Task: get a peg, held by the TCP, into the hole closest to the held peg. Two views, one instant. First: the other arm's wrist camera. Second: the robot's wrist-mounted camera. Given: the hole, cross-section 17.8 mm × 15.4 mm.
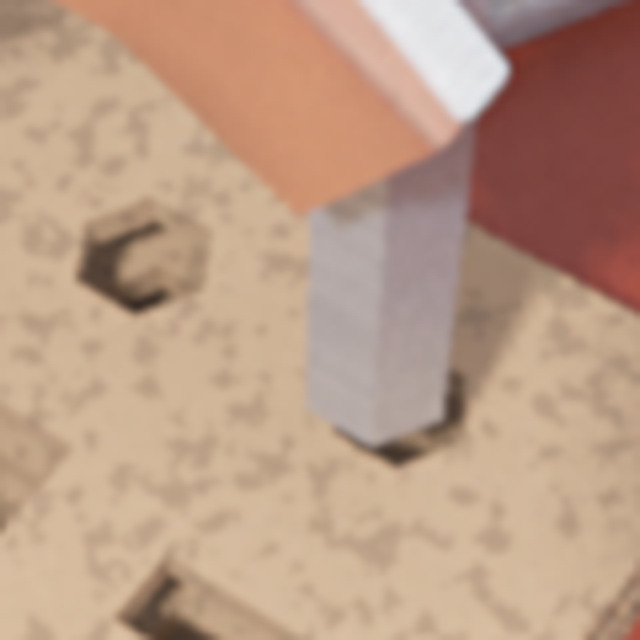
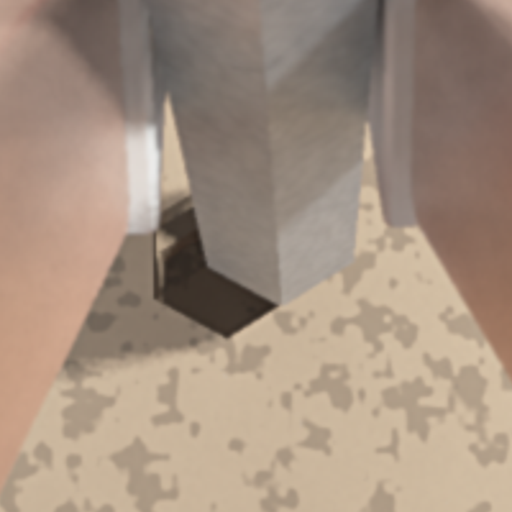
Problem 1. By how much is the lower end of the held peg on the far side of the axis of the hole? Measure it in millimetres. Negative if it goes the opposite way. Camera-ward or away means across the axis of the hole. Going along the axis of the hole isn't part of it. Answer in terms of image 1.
-5.0
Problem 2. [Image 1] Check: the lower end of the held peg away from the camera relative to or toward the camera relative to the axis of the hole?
toward
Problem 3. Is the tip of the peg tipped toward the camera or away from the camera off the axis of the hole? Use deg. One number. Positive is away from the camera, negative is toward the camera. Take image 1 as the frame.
-2
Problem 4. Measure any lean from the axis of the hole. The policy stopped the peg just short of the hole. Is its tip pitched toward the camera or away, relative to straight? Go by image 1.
Its tip is pitched toward the camera.
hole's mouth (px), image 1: [400, 404]
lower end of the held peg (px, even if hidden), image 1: [376, 388]
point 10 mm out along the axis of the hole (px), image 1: [405, 355]
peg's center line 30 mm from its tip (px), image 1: [388, 204]
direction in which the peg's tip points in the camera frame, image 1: [-0.01, 0.47, 0.88]
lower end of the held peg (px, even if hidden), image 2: [279, 225]
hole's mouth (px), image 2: [225, 254]
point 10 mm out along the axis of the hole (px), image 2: [223, 228]
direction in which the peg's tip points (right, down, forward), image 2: [0.05, 0.47, 0.88]
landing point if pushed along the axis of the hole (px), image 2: [278, 253]
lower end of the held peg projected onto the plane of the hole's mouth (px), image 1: [373, 439]
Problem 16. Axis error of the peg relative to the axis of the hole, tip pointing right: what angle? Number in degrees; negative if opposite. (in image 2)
2
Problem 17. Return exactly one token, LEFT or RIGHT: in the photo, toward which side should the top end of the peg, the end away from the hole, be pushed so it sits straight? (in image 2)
RIGHT
